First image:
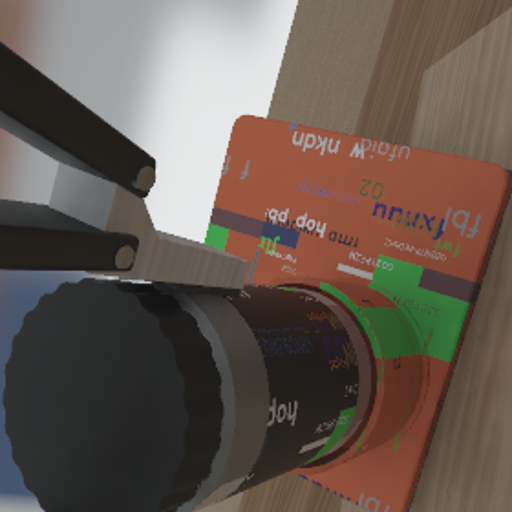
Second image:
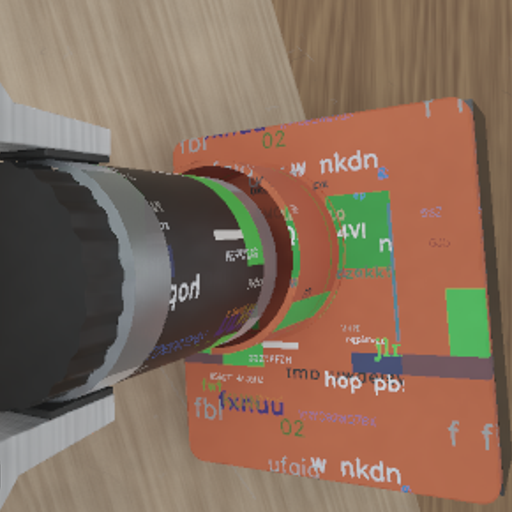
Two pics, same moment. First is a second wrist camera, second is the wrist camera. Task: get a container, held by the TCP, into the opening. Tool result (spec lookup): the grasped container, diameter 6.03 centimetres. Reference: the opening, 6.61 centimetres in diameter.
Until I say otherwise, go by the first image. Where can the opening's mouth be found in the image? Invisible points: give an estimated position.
(291, 375)
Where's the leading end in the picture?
(294, 374)
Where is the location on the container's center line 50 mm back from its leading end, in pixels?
(206, 388)
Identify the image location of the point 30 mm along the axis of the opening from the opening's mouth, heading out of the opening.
(242, 383)
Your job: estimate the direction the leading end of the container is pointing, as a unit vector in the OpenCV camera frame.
[0.47, -0.02, 0.88]
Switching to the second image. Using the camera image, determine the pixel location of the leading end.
(203, 260)
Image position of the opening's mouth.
(208, 256)
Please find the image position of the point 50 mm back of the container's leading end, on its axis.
(113, 271)
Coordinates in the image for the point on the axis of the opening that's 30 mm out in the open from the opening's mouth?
(160, 261)
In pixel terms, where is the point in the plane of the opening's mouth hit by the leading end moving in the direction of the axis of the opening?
(204, 260)
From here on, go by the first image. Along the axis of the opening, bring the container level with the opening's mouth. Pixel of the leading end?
(296, 373)
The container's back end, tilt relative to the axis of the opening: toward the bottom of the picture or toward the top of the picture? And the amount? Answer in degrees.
0°
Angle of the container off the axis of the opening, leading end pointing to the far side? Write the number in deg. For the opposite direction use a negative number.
0
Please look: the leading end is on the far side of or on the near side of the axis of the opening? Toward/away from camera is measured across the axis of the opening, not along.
near side
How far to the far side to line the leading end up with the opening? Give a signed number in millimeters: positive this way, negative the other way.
2
